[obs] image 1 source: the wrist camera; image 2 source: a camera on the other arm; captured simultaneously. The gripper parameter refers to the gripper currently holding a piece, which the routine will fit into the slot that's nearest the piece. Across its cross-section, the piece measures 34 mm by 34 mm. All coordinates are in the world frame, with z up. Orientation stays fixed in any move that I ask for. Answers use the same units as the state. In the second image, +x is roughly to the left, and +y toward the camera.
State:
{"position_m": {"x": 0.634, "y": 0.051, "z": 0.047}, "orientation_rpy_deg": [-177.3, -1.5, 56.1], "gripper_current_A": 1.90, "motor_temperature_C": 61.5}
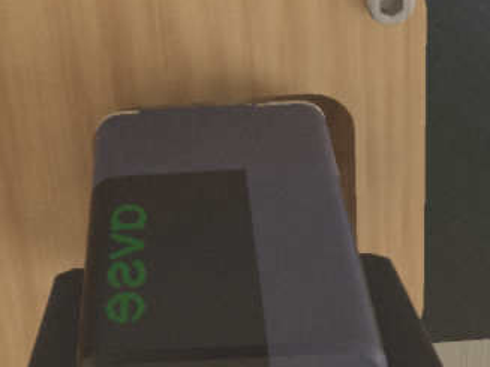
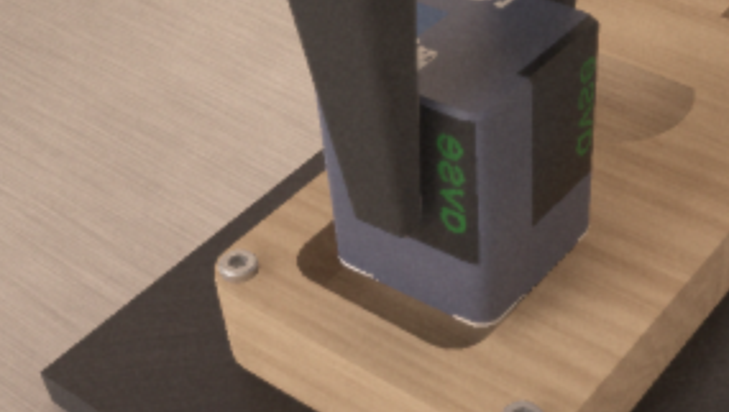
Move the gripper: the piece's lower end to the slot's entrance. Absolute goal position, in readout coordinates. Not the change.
{"x": 0.639, "y": 0.050, "z": 0.046}
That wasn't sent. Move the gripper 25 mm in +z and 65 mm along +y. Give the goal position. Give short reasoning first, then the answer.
Now at {"x": 0.634, "y": 0.051, "z": 0.047}
Move by {"x": 0.000, "y": 0.065, "z": 0.025}
x: 0.634 + 0.000 = 0.634
y: 0.051 + 0.065 = 0.116
z: 0.047 + 0.025 = 0.072
Answer: {"x": 0.634, "y": 0.116, "z": 0.072}
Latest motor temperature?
61.5 C
